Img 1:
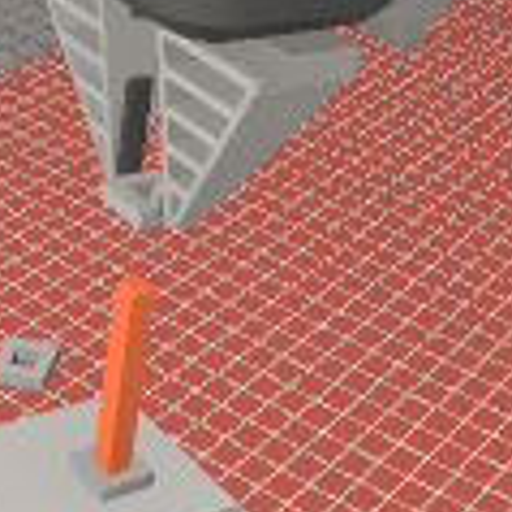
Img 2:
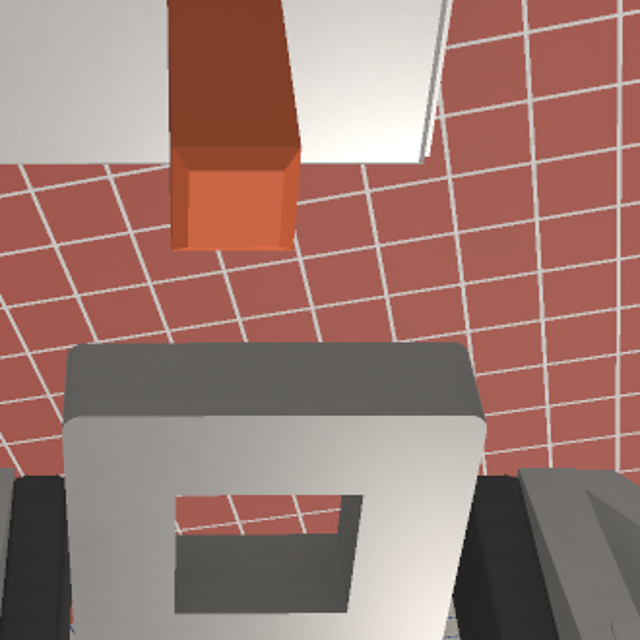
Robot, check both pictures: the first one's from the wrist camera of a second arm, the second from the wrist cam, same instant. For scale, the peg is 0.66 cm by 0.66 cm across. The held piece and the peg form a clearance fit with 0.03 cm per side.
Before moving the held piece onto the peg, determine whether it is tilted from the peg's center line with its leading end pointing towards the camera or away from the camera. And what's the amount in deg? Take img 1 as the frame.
0°

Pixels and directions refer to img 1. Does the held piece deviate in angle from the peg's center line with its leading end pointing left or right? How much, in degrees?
0°

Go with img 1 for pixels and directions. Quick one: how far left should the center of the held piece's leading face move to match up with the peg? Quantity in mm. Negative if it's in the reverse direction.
0

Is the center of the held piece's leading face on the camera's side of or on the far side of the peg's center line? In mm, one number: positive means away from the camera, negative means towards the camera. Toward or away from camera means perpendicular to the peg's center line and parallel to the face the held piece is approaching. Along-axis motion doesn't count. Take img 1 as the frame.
0
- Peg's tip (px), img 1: (136, 283)
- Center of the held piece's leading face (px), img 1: (147, 208)
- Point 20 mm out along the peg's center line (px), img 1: (147, 203)
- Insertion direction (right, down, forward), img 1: [-0.14, 0.92, 0.35]
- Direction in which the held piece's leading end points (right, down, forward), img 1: [-0.15, 0.92, 0.35]
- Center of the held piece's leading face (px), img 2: (258, 477)
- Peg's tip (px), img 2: (235, 209)
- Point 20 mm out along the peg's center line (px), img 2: (255, 492)
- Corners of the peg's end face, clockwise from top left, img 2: (189, 171), (284, 171), (278, 246), (187, 247)
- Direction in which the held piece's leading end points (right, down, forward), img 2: [-0.01, -0.67, 0.74]
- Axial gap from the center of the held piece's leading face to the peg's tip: 19 mm
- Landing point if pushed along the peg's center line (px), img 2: (238, 210)
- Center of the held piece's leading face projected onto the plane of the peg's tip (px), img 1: (137, 283)
